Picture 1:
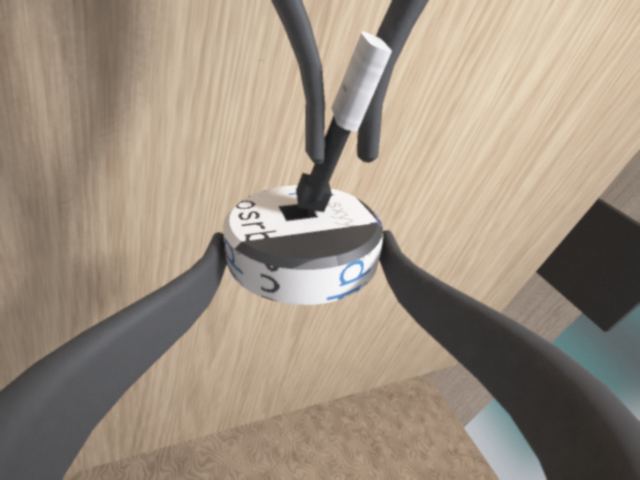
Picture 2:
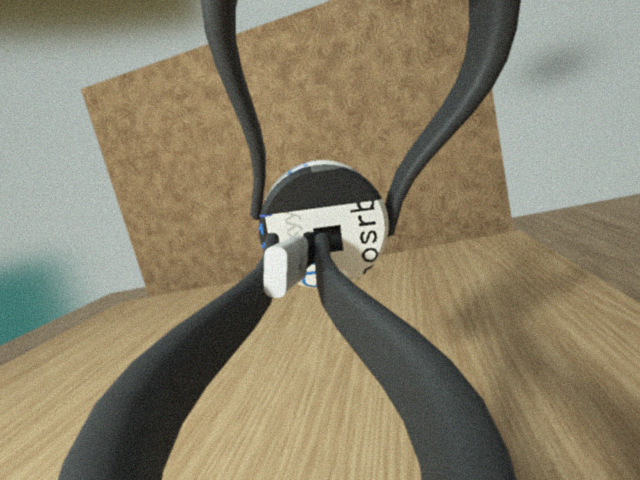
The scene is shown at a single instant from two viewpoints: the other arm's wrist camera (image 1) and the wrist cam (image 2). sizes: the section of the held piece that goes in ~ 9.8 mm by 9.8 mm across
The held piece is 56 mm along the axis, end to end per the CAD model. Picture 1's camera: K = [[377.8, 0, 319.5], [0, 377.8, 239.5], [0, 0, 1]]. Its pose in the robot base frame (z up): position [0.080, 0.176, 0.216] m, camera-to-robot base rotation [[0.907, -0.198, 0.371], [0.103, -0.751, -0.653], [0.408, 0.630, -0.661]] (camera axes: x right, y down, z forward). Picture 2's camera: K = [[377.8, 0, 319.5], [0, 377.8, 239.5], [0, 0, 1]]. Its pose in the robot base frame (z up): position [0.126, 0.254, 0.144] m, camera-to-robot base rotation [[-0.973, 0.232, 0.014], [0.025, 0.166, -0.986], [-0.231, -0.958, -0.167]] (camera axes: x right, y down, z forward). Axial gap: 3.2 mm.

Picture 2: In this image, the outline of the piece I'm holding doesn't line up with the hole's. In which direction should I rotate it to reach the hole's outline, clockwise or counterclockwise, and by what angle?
Counterclockwise, 8.8°.
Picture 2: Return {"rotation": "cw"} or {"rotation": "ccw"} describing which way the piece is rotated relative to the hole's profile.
{"rotation": "cw"}
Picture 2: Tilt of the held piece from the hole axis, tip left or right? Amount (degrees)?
13.4° right
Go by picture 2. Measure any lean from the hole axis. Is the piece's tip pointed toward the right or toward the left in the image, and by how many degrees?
Toward the right, 13.4°
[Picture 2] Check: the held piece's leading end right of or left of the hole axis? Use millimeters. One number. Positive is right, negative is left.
-4.3
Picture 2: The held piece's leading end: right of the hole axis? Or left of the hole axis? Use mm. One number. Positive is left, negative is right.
4.3
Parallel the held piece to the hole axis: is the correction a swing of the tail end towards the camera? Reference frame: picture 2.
No
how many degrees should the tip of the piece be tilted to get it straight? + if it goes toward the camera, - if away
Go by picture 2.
+13.0°
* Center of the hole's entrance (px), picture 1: (297, 211)
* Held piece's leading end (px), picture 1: (309, 202)
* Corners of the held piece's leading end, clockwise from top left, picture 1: (295, 192), (319, 197), (323, 212), (298, 207)
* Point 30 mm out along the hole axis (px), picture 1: (299, 128)
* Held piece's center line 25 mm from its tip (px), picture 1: (334, 141)
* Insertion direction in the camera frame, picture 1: [-0.05, 0.84, 0.54]
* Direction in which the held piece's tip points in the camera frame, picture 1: [-0.34, 0.72, 0.60]
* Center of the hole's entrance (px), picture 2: (328, 239)
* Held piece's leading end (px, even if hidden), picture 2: (319, 243)
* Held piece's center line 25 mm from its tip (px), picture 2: (303, 253)
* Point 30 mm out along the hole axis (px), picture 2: (334, 265)
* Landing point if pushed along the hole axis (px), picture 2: (318, 241)
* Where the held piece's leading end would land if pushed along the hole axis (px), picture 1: (309, 210)
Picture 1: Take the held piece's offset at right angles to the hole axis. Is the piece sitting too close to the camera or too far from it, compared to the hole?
Too far
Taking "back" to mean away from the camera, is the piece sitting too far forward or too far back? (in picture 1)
too far back
